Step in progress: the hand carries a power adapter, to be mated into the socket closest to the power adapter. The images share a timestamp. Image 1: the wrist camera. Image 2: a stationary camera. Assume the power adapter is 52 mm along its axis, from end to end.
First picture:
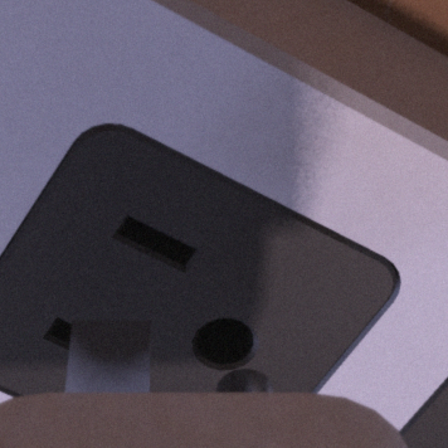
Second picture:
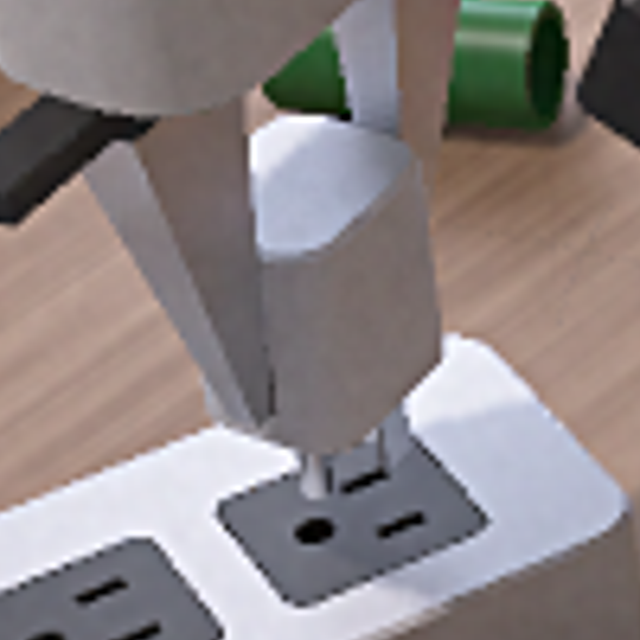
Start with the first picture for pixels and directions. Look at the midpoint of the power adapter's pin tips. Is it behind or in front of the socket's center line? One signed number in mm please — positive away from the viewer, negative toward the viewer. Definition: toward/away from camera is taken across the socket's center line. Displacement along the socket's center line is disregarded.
0.0
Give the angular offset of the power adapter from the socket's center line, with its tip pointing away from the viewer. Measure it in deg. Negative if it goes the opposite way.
+3
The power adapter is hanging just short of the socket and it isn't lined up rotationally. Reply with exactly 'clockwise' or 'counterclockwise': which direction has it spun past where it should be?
counterclockwise
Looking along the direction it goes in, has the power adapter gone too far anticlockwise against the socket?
Yes
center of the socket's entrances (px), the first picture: [170, 318]
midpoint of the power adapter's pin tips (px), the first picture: [173, 387]
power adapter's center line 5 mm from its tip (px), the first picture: [174, 428]
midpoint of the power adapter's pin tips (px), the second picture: [340, 467]
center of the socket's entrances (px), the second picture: [351, 516]
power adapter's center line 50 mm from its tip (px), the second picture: [298, 192]
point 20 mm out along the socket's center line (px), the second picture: [329, 410]
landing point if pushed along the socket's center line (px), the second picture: [350, 516]
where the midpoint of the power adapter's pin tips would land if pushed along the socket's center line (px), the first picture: [171, 318]
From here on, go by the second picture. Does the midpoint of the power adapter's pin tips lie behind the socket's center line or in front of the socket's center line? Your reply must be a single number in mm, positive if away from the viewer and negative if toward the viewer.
0.0
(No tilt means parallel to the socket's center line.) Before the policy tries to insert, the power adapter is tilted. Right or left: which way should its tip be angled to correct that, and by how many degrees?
Right, 2 degrees
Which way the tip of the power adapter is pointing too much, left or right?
It points too much to the left.
